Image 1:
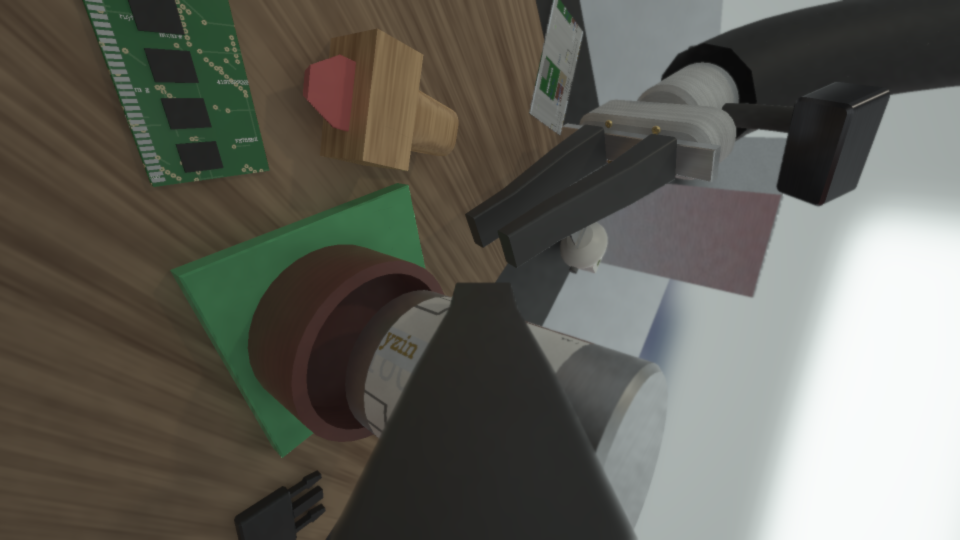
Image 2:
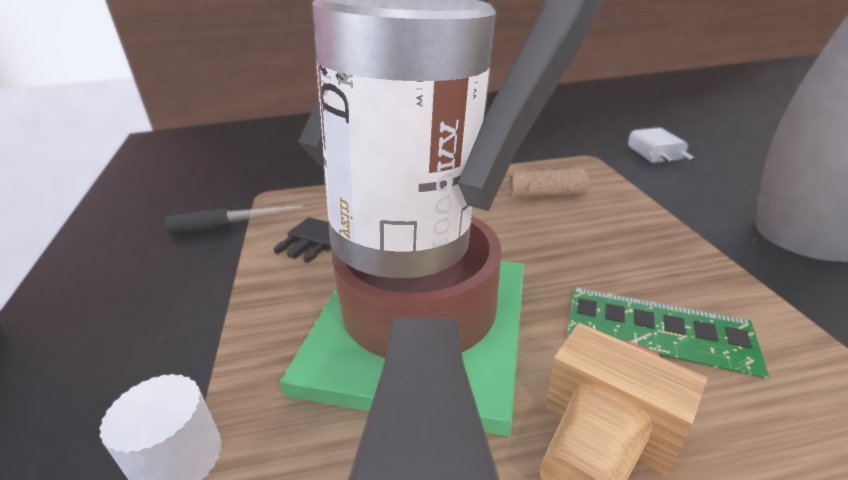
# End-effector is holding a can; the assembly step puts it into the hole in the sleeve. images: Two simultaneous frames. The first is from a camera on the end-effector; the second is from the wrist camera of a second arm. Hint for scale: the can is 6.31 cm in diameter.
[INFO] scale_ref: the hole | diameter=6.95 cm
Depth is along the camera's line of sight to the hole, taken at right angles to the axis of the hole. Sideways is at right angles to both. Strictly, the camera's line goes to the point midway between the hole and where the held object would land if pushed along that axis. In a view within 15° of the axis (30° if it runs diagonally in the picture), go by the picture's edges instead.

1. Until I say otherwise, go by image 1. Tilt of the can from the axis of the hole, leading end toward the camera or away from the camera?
Away
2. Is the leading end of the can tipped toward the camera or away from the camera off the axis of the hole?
Away
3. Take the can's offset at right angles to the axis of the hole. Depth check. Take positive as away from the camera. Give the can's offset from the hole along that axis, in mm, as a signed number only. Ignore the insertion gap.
+8
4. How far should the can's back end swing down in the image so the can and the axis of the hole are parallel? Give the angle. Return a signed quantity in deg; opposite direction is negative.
+1
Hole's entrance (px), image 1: (384, 351)
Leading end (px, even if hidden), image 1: (408, 359)
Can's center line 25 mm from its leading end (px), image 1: (448, 379)
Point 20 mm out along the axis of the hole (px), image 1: (416, 368)
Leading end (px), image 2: (399, 239)
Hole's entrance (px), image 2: (416, 246)
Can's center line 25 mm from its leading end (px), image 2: (401, 190)
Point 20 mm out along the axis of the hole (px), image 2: (414, 209)
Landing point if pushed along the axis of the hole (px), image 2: (400, 252)
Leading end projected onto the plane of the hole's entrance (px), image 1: (398, 353)
